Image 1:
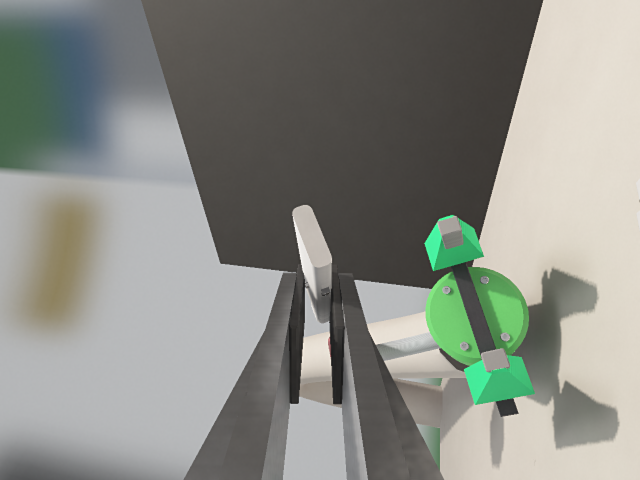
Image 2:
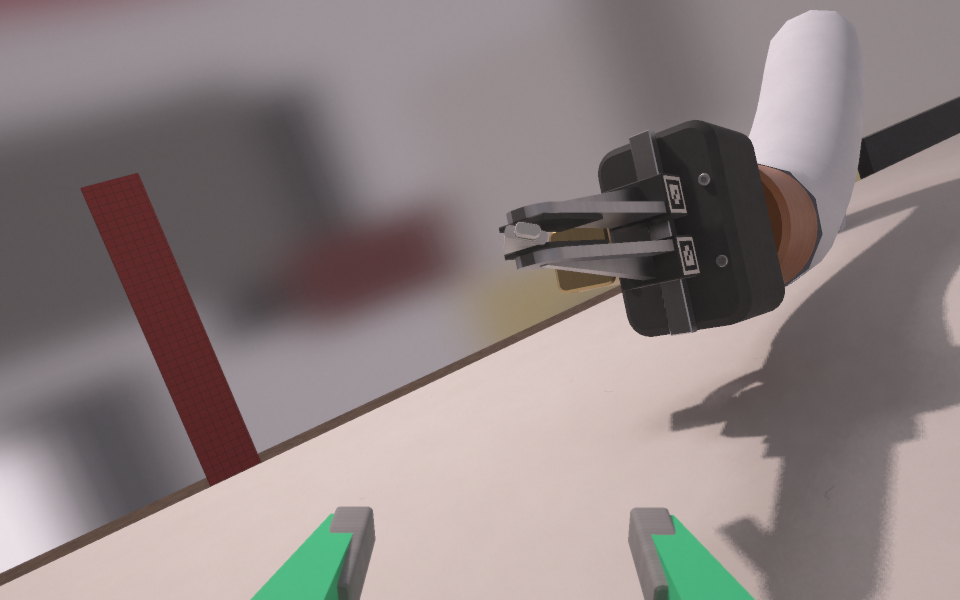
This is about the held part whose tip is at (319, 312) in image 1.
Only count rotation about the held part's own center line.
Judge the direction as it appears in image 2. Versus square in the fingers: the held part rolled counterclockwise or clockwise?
clockwise
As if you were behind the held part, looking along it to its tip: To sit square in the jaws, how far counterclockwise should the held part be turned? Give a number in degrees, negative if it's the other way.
-21
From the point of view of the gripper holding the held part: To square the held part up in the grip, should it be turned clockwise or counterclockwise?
clockwise
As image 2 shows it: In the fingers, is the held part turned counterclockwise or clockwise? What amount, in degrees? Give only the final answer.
clockwise, 21°
